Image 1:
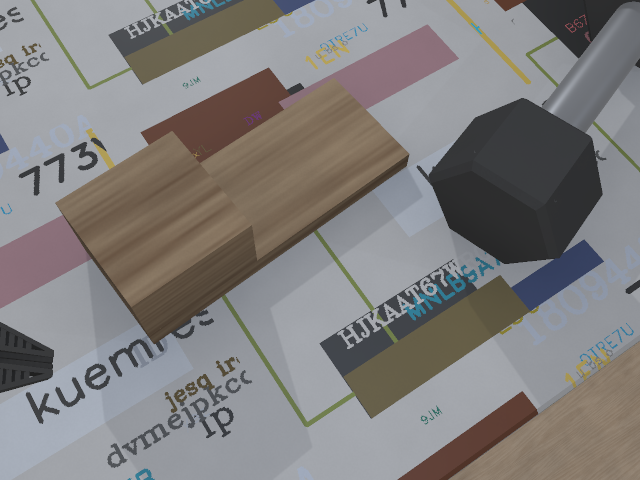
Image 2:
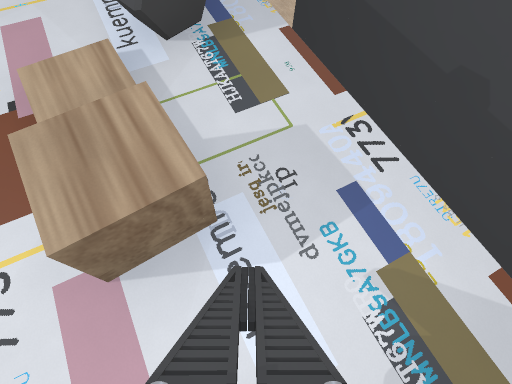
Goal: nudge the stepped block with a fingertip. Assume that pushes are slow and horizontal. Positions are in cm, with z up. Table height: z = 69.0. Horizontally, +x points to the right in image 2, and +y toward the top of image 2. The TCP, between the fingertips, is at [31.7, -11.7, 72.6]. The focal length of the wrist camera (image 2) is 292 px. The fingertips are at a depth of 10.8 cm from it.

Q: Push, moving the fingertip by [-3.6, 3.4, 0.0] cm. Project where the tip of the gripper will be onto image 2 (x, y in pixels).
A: [163, 187]

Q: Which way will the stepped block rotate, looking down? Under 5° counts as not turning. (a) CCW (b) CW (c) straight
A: c

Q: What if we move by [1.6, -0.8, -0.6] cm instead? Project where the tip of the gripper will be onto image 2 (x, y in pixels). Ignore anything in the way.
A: [289, 297]

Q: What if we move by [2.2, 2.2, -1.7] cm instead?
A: [297, 230]

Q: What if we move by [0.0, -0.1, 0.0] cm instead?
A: [248, 275]
